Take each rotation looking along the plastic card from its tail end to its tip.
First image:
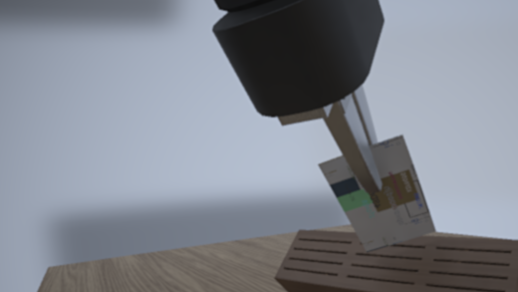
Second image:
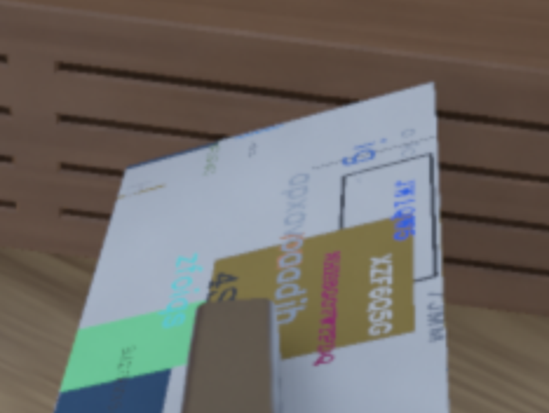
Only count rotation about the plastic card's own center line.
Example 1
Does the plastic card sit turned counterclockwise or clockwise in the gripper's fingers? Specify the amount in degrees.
15° counterclockwise
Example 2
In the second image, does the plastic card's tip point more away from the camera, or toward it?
Away
